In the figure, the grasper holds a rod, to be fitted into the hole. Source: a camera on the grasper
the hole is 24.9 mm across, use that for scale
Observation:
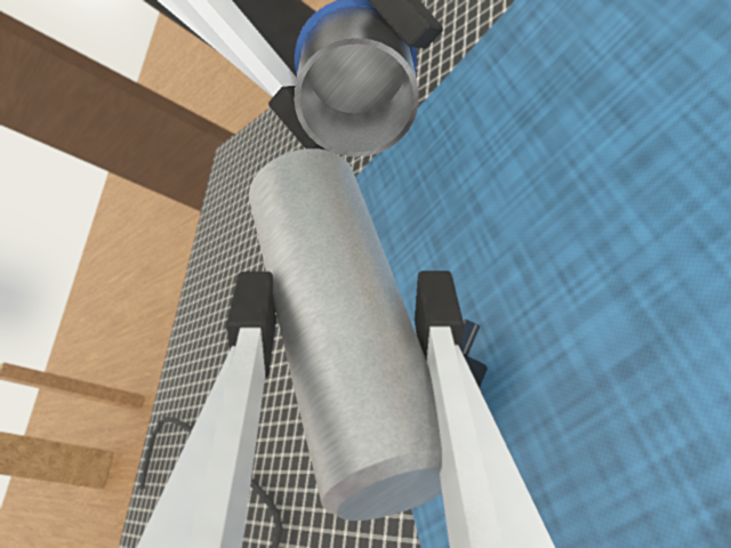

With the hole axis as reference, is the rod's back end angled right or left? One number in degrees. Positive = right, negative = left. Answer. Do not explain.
16
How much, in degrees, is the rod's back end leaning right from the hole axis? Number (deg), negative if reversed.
16
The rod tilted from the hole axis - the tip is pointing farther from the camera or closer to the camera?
Closer
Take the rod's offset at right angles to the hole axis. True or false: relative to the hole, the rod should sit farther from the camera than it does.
False
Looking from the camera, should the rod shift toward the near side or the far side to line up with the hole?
Near side
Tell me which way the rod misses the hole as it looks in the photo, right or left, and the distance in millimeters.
Left, 11.4 millimeters
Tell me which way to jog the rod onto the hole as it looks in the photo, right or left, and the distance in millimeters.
Right, 11.4 millimeters
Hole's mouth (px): (356, 101)
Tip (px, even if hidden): (300, 184)
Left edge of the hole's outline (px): (299, 96)
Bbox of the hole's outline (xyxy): [299, 44, 412, 151]
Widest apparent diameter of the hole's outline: 113 px
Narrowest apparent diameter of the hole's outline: 107 px
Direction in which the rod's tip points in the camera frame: [-0.27, -0.77, 0.58]
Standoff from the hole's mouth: 5.3 mm
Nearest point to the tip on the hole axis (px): (356, 111)
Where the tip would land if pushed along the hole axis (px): (302, 172)
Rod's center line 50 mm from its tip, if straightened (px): (282, 337)
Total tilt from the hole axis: 21 deg
